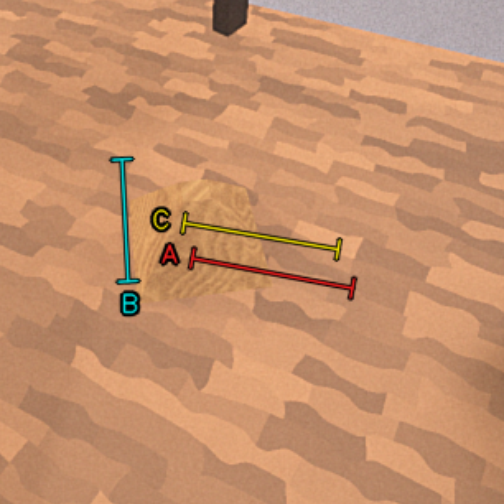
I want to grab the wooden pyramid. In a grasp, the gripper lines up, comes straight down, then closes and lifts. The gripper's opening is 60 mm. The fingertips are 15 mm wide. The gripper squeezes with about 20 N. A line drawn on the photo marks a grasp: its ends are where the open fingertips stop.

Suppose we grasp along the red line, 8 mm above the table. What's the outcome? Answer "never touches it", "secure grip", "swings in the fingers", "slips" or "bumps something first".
bumps something first
